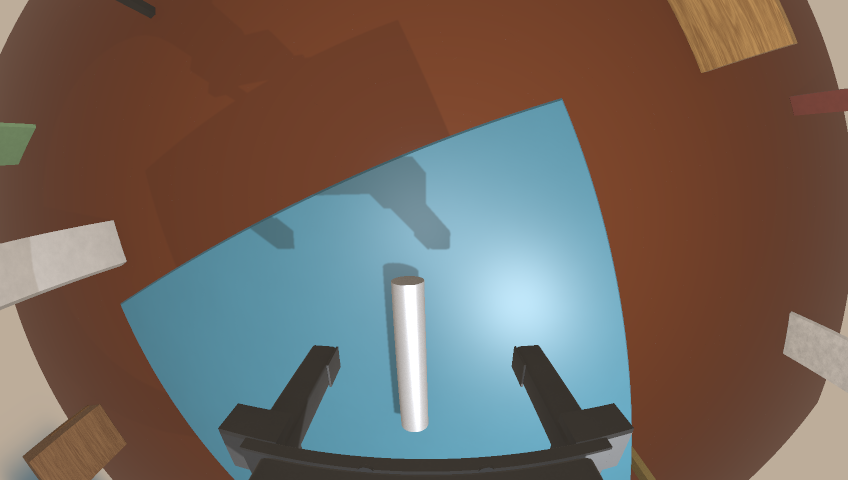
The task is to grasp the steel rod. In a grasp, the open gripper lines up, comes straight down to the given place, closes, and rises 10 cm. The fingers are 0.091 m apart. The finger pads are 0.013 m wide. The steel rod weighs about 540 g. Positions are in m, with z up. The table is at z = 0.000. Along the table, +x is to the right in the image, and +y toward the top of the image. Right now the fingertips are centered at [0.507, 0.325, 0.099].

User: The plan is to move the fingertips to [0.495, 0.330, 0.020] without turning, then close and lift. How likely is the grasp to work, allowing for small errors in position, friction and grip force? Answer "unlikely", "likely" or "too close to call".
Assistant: unlikely
